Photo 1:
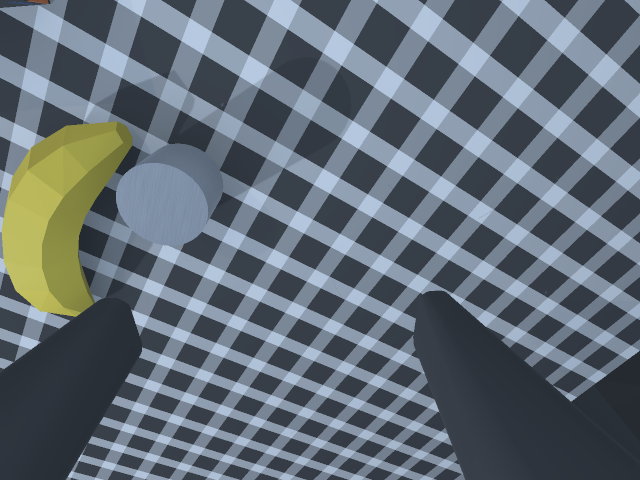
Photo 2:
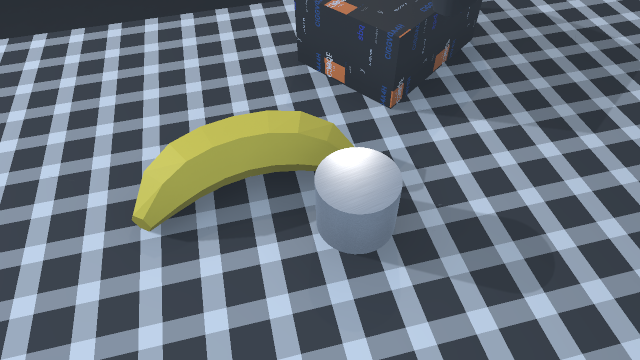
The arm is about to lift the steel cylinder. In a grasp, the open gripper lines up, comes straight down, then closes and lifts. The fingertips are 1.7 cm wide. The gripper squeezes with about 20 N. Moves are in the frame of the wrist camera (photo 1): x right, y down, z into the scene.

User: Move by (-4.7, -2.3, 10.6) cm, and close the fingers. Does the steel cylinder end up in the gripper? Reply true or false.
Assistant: false
